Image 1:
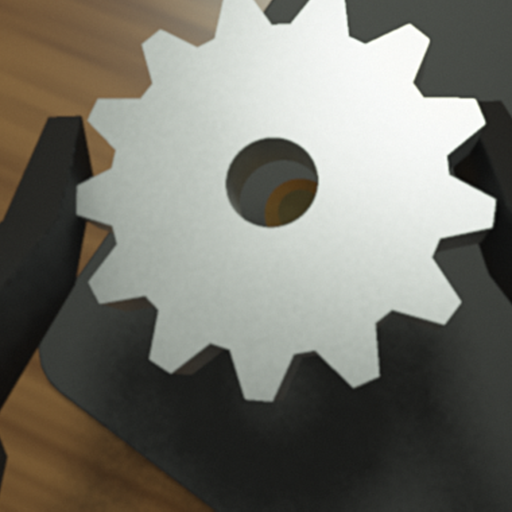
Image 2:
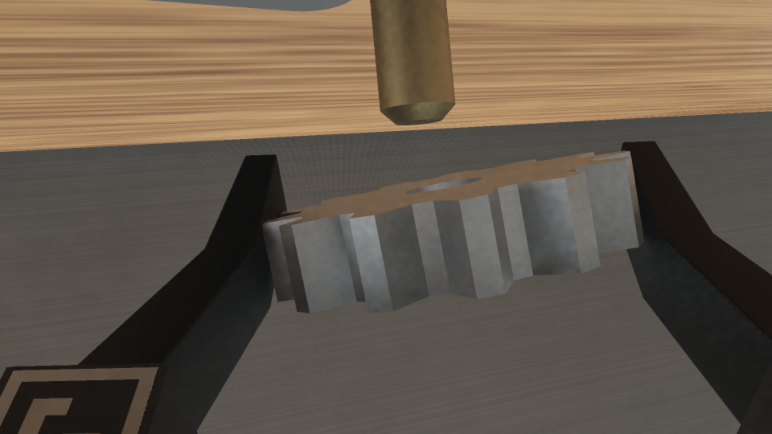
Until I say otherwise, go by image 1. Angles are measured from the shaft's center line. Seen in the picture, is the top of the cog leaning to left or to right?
left
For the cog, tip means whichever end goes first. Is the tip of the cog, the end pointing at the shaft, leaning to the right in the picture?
Yes
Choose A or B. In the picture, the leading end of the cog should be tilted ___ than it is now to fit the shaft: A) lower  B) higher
B
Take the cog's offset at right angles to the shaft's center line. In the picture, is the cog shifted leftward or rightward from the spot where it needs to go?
It's shifted leftward.
